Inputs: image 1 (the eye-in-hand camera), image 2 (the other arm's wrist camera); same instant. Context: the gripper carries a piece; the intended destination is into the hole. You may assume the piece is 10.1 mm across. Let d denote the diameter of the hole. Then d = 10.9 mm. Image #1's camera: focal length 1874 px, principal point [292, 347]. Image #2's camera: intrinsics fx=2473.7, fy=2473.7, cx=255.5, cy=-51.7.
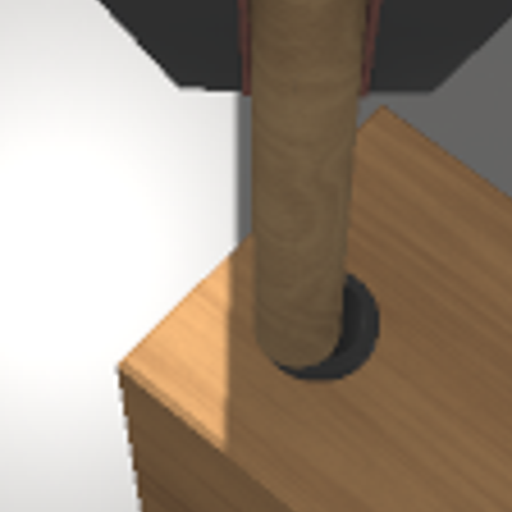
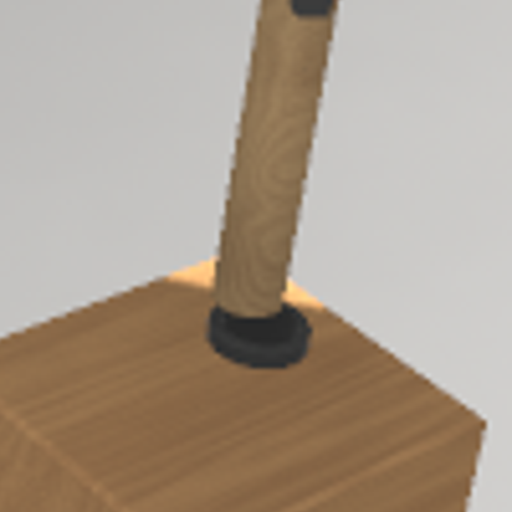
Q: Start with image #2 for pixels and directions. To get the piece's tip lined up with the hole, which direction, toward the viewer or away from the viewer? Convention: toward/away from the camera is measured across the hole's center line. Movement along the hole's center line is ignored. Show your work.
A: Image #2: tip at [247, 296], hole at [260, 322]
Image #1: tip at [297, 328], hole at [319, 317]
Let g be the gap along the axis, d the offset away from image #2's camera, and s the offset to the right in image #2
s ≈ -2.4 mm
In image #2 it looks 3.1 mm out along the axis: 0.84 g + 0.55 d = 3.1
In image #1 it looks -2.5 mm across the axis (right is positive): -1.0 d - 0.07 s = -2.5
Solving: g = 1.9 mm, d = 2.7 mm
Answer: Toward
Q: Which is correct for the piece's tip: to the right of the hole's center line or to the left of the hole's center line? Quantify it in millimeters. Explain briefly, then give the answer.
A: Tip at [247, 296], hole at [260, 322]
Gap along the axis ≈ 2.0 mm
Pushed straight in, it lands at [245, 308]
Its miss has a component of 17.7 px to the left
Scale that way ≈ 7.24 px/mm
Offset = 17.7 / 7.24 = 2.4 mm
Answer: Left, 2.4 mm
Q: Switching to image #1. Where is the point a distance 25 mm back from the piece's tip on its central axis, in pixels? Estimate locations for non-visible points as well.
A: [300, 221]
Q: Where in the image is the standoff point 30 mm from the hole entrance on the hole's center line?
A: [326, 186]
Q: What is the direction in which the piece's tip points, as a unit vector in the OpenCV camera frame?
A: [-0.01, 0.44, 0.90]
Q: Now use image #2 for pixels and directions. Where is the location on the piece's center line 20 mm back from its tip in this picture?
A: [269, 172]
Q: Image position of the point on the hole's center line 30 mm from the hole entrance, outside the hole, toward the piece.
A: [294, 133]
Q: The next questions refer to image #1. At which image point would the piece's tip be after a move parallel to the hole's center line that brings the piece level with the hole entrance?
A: [296, 335]
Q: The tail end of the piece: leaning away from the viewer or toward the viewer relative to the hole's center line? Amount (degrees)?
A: 0°
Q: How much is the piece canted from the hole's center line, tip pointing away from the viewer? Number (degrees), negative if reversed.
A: 0
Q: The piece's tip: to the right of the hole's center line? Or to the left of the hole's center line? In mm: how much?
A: Left, 2.6 mm
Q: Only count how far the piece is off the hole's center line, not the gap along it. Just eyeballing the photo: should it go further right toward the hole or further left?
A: It should go further right.
